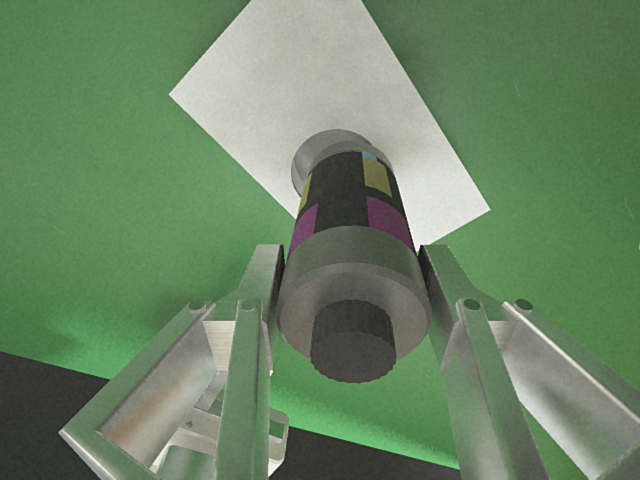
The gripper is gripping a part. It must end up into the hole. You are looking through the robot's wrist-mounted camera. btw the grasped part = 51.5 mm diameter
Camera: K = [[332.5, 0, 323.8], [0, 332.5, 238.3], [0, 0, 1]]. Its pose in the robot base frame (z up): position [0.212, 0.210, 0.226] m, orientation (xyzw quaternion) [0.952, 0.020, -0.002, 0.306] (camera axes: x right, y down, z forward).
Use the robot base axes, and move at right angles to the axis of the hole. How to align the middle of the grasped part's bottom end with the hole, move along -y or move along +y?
+y
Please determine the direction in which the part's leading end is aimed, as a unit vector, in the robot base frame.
[0.04, 0.00, -1.00]
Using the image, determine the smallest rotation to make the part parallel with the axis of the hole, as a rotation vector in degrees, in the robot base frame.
[0, 2, 0]
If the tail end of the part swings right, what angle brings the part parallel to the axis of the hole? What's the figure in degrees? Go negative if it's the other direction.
+2
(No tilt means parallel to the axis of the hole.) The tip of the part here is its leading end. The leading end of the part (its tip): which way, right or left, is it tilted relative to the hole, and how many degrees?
Right, 2°
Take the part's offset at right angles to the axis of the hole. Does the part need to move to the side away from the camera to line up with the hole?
No
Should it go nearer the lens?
Yes
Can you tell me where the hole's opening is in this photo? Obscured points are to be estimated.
(336, 174)
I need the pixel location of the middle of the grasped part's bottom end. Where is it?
(350, 182)
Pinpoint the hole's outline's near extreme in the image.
(332, 129)
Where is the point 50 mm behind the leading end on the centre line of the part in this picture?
(350, 231)
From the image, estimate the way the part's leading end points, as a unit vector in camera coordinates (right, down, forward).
[0.06, -0.58, 0.81]
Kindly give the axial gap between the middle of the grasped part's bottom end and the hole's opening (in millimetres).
3.6 mm
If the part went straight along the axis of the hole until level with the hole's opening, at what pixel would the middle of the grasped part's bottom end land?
(349, 180)
